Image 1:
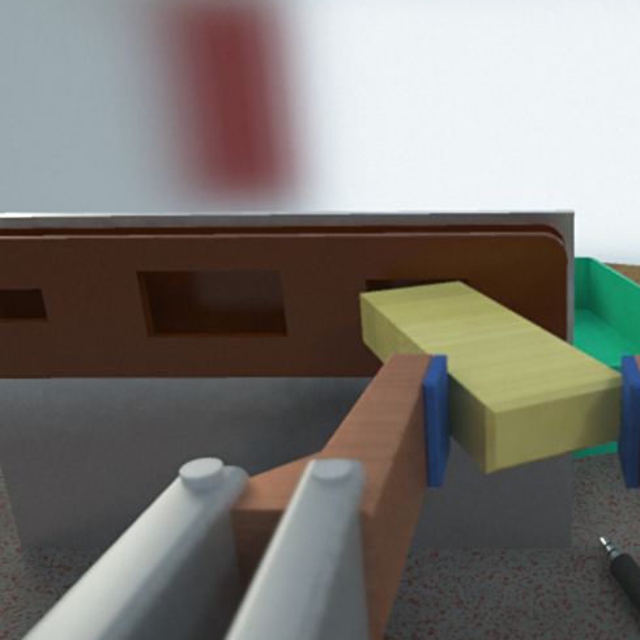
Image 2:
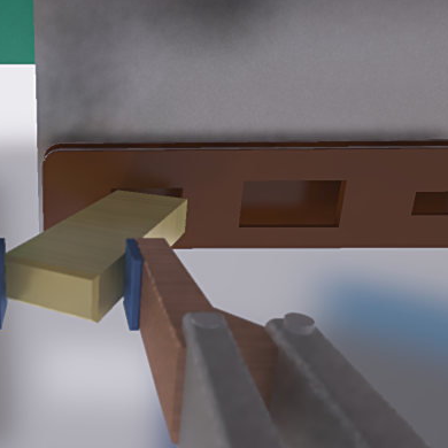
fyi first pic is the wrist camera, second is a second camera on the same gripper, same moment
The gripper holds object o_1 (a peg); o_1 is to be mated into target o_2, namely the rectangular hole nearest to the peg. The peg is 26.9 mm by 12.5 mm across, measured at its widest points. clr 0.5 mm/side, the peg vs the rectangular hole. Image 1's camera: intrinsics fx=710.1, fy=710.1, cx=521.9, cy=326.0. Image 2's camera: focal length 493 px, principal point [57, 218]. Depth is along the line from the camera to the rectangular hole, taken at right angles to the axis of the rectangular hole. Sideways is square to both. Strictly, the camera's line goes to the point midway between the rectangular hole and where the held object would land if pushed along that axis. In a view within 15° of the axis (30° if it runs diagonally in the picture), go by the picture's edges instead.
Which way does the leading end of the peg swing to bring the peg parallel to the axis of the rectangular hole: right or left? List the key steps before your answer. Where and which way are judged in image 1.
Leading end at [410, 309]
50 mm back along its center line: [490, 371]
If it were straight, that would be at [368, 381]
The difference has a component of 101.9 px right
At about 5.01 px/mm, that's 101.9 / 5.01 = 20.3 mm
Its tail end leans asin(20.3 / 50) = 24° that way, so its leading end points left
=> Right
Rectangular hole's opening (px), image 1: [418, 303]
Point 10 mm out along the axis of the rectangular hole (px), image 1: [412, 314]
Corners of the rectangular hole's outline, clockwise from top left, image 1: [365, 279], [469, 278], [470, 326], [369, 327]
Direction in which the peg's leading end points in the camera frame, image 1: [-0.46, -0.27, 0.85]
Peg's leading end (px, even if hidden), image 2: [151, 209]
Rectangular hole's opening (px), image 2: [146, 205]
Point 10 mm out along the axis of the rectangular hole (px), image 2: [150, 212]
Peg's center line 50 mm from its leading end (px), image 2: [95, 252]
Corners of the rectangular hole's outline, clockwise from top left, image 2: [110, 188], [183, 188], [180, 221], [109, 221]
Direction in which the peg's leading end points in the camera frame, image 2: [0.49, -0.26, 0.83]
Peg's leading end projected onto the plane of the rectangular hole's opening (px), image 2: [148, 205]
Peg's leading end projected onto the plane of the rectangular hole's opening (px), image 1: [414, 303]

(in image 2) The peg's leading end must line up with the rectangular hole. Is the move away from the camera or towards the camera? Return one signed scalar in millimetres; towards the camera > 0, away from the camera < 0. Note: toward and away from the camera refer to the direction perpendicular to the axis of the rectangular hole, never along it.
0.6

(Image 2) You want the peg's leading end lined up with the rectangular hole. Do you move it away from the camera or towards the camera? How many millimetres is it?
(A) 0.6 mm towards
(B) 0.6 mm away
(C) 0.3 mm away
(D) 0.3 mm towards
A

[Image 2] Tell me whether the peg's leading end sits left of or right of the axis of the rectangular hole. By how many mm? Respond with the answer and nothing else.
Right, 0.9 mm

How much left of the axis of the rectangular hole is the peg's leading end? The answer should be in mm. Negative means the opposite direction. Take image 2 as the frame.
-0.9
